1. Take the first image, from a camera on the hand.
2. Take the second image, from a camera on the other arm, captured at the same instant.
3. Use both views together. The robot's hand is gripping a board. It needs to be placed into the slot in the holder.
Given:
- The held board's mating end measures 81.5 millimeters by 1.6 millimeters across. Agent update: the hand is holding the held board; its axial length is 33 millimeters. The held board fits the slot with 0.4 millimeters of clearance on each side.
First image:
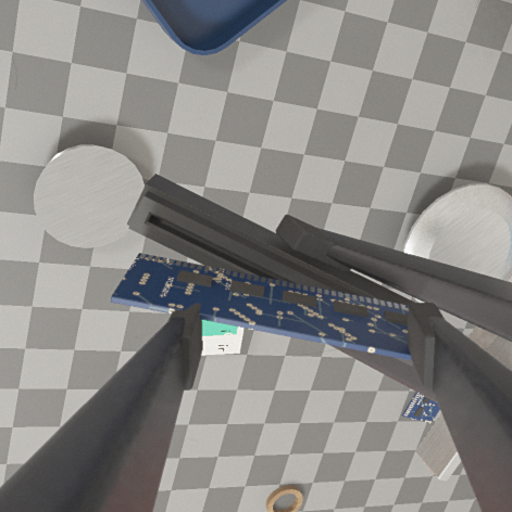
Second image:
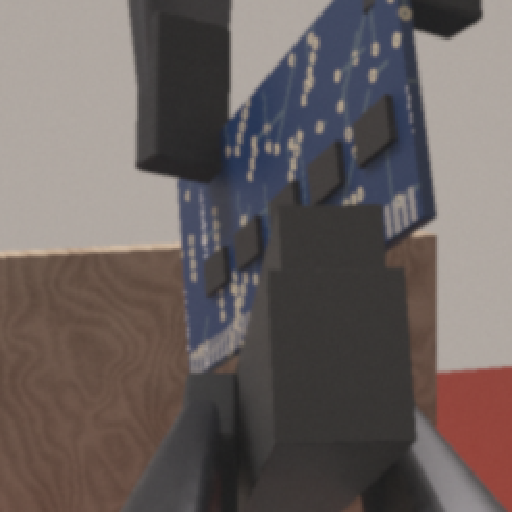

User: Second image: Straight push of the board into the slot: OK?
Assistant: Not yet. Swing the board's tail end 2° right, pivoting on its leading end. Roll it 16° clockwise, as seen from its tail end. Then push it straight in.
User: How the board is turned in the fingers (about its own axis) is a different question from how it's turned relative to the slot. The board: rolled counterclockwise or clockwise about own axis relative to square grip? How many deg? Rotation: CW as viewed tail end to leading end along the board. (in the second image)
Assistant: clockwise, 12°
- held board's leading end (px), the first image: (281, 283)
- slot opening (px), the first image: (281, 283)
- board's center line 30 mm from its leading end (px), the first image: (278, 326)
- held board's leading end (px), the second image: (290, 316)
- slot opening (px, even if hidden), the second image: (288, 318)
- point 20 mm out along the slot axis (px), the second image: (281, 172)
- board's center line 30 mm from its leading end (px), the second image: (270, 101)
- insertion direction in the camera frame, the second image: [0.04, 0.95, -0.30]
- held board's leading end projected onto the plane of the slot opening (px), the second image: (290, 318)
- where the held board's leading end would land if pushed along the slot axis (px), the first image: (281, 282)
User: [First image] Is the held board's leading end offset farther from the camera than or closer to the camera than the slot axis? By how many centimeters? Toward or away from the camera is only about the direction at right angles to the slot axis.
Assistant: closer, 0.02 cm
